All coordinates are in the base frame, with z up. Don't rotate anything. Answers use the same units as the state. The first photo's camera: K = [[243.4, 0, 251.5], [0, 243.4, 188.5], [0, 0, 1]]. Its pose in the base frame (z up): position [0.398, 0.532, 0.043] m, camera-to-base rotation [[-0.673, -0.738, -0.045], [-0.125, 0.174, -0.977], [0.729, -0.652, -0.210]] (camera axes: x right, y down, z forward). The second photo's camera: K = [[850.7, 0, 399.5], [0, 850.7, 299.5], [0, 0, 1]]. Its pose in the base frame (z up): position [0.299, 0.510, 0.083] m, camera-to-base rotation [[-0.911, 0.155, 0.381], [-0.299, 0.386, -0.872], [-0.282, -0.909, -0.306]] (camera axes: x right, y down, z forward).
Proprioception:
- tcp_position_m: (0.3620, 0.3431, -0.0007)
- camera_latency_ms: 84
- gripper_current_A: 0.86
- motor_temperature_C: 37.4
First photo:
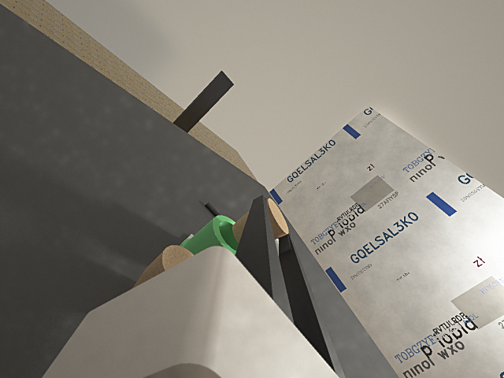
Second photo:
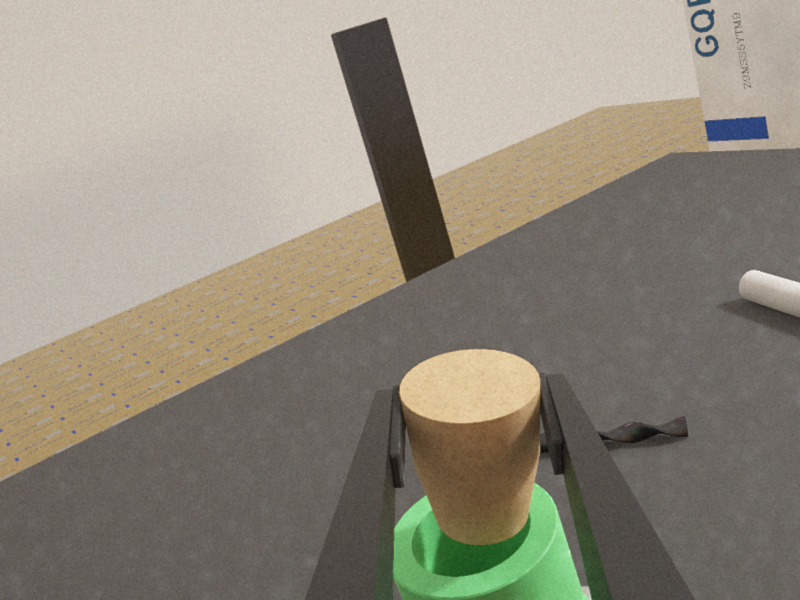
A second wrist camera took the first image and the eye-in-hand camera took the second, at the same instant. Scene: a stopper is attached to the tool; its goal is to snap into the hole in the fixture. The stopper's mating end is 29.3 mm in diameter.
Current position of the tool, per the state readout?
(0.3620, 0.3431, -0.0007)
